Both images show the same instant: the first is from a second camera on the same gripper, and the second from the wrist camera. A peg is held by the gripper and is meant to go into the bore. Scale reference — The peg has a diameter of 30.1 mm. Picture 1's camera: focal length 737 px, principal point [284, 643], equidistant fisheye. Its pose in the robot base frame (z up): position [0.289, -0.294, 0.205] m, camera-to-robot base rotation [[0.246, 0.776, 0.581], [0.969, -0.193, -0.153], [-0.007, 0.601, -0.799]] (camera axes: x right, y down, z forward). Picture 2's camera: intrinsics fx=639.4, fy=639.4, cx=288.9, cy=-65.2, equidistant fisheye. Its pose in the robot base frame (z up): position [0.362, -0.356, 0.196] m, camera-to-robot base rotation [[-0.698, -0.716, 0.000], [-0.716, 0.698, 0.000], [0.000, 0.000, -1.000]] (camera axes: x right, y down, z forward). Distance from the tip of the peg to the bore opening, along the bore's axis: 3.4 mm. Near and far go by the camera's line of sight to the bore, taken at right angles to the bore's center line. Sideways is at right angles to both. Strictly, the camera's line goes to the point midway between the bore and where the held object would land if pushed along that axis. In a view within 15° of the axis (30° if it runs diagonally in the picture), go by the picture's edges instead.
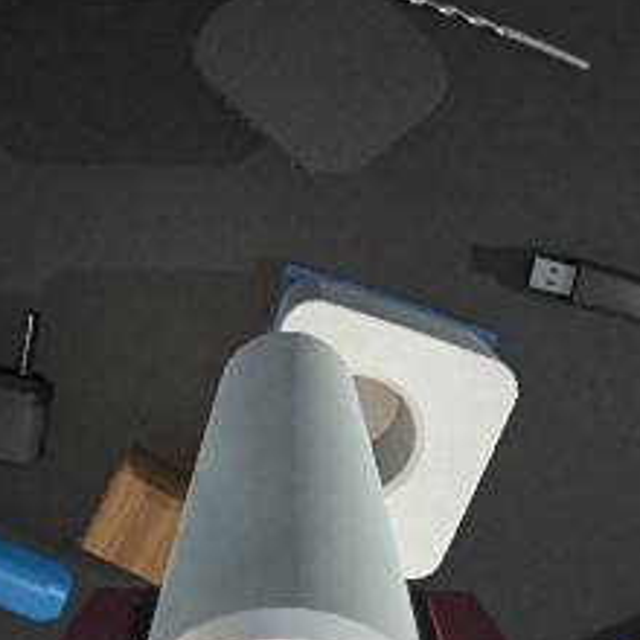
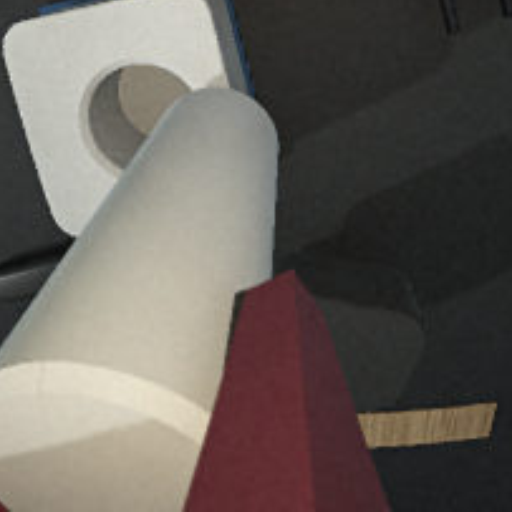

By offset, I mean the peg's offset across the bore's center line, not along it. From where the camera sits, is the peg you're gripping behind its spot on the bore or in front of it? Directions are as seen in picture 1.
In front
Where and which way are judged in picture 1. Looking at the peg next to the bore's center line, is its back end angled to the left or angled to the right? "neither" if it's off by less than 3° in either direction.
neither
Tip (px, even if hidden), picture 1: [287, 393]
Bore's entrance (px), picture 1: [352, 440]
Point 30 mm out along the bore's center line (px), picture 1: [363, 493]
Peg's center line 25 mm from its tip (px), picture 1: [286, 431]
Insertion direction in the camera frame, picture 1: [0.01, -0.60, 0.80]
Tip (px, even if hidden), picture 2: [217, 142]
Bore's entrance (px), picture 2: [143, 124]
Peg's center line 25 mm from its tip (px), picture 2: [205, 179]
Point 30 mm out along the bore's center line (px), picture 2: [112, 163]
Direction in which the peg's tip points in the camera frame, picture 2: [0.00, 0.00, 1.00]
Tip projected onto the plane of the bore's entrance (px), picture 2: [219, 138]
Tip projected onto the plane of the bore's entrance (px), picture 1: [287, 388]
